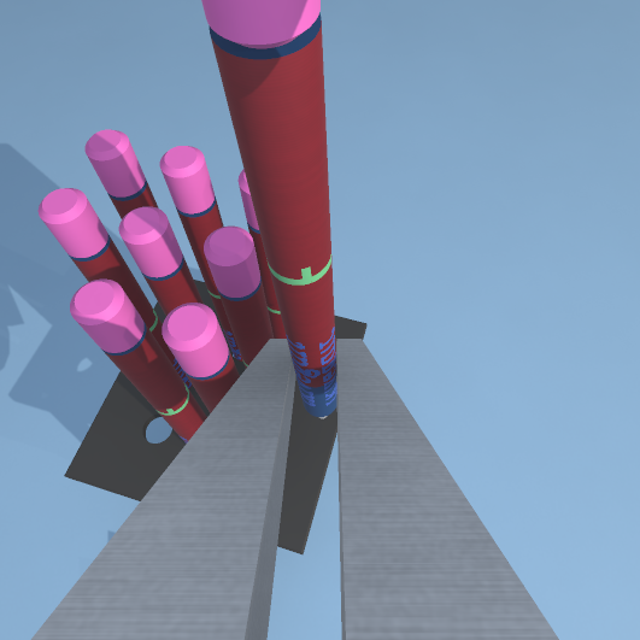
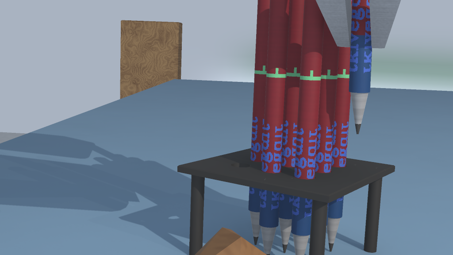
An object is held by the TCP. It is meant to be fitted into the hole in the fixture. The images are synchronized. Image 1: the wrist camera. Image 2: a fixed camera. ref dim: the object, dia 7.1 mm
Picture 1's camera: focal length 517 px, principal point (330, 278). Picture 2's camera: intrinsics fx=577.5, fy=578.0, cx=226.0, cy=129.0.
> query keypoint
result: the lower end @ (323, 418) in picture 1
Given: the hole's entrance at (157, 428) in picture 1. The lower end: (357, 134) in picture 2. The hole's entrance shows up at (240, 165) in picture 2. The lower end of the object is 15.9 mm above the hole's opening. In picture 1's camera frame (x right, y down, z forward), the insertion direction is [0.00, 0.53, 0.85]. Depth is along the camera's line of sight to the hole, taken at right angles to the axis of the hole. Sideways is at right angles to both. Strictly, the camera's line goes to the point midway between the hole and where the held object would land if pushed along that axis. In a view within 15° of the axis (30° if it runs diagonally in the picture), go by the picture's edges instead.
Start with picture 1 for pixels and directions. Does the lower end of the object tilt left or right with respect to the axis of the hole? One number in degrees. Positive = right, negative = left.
3
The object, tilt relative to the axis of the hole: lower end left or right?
right
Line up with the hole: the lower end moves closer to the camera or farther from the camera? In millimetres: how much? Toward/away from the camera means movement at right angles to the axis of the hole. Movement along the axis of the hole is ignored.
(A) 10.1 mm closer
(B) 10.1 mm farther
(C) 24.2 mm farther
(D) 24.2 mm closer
C
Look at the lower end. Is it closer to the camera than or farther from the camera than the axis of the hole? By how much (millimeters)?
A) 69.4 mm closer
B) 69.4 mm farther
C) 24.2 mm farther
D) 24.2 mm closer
D
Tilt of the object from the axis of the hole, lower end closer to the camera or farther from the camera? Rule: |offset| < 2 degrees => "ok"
ok
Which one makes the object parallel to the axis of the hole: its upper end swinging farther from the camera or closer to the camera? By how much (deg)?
farther, 1 degree
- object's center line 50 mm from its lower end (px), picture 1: (309, 327)
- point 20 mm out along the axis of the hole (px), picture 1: (132, 402)
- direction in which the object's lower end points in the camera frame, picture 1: [0.03, 0.49, 0.87]
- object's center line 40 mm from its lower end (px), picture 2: (362, 15)
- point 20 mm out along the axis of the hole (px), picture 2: (243, 112)
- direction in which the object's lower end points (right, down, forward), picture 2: [0.00, 0.98, 0.18]
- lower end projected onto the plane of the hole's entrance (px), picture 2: (354, 179)
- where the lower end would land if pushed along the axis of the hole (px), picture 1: (323, 437)
